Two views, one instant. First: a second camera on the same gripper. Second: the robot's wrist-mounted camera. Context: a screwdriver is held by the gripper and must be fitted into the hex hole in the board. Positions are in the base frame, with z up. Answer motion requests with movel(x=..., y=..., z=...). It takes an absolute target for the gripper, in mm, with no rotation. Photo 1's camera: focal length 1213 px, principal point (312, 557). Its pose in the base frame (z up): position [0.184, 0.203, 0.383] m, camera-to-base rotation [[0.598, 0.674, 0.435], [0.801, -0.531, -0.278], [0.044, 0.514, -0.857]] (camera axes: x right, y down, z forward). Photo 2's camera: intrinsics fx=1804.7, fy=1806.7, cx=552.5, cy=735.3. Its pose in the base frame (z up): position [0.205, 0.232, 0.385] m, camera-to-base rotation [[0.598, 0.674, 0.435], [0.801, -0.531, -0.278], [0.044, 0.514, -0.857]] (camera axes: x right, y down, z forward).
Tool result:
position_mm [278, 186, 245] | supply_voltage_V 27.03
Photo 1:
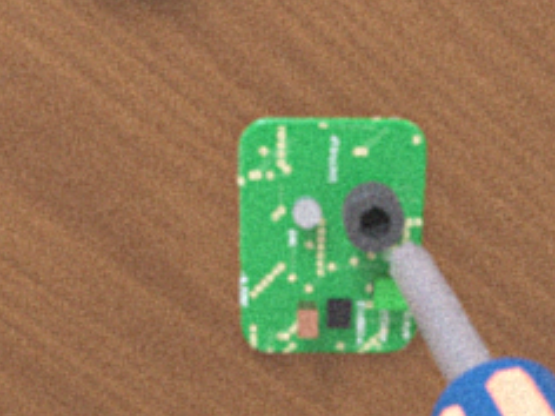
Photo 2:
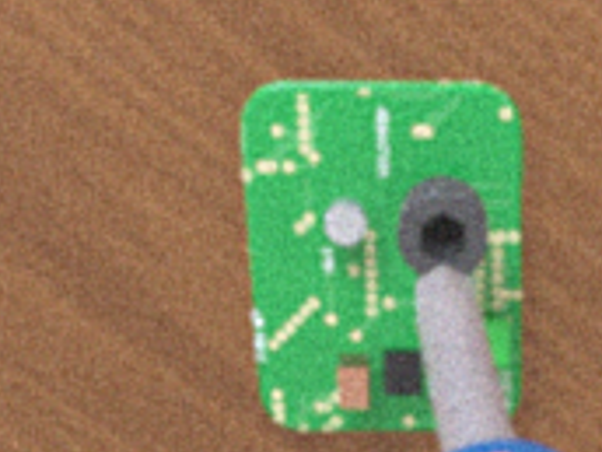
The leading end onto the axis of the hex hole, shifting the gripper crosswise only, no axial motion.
movel(x=286, y=179, z=245)
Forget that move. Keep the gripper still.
movel(x=278, y=186, z=245)
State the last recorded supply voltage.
27.03 V
